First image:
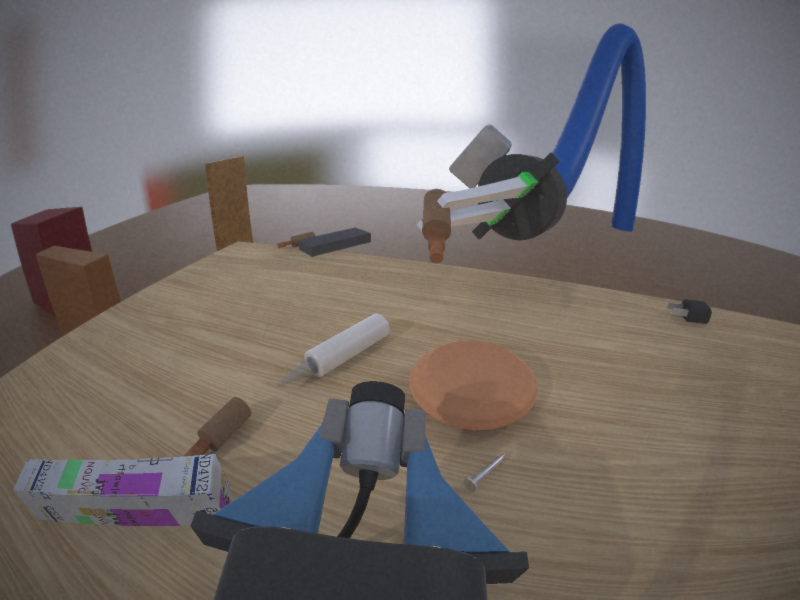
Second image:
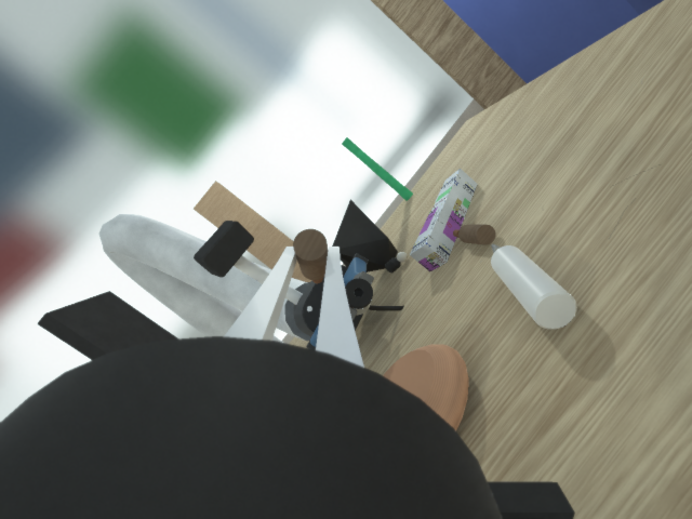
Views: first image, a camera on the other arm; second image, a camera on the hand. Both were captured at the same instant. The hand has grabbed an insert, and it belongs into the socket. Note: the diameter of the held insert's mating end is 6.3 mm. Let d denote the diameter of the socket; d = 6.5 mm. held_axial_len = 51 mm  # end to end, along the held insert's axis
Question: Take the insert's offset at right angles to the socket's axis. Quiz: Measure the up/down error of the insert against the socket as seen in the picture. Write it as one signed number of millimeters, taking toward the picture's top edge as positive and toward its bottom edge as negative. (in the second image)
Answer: -7.5 mm
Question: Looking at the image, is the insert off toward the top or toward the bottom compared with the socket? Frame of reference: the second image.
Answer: It's off toward the bottom of the image.
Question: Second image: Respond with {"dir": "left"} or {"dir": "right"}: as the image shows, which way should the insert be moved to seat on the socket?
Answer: {"dir": "right"}
